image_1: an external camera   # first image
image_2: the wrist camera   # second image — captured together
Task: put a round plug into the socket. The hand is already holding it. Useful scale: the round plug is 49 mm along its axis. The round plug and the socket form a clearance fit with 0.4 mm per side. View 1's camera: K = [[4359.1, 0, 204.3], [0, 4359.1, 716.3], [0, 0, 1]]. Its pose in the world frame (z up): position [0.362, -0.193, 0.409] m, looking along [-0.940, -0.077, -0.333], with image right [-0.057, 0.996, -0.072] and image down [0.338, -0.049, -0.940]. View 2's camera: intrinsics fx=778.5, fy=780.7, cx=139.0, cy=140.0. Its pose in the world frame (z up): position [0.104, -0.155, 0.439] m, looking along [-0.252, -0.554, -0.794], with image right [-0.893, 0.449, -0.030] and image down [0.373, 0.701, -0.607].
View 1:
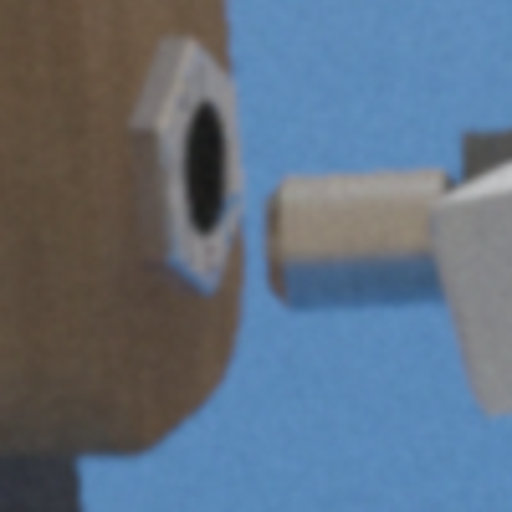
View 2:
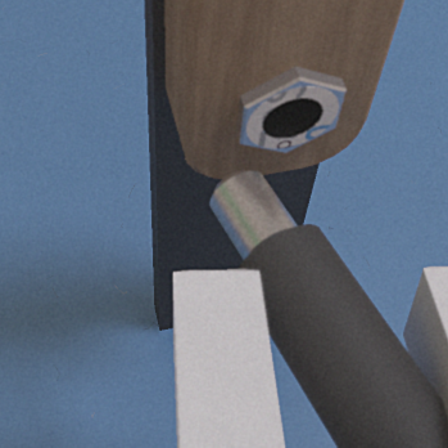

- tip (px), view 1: [268, 246]
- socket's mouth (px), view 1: [205, 168]
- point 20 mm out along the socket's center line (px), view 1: [468, 169]
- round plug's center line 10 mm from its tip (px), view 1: [410, 238]
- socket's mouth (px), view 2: [292, 118]
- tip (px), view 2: [232, 184]
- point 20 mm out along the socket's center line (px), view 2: [334, 222]
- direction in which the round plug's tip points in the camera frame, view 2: [-0.42, -0.71, 0.57]
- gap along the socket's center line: 8.7 mm
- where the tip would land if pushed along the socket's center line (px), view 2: [218, 141]
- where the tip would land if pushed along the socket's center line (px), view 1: [152, 245]

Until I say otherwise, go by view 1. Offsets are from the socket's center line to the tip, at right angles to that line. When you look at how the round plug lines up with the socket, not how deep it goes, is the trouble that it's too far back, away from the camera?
No

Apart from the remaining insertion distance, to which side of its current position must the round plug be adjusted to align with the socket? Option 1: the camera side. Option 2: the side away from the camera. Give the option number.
2

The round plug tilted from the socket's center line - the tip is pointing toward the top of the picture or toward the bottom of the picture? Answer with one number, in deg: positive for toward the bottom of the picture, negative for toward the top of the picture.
4

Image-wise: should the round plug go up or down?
Up

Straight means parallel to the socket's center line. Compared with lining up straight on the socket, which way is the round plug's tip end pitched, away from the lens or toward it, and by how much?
Toward the lens, 14°
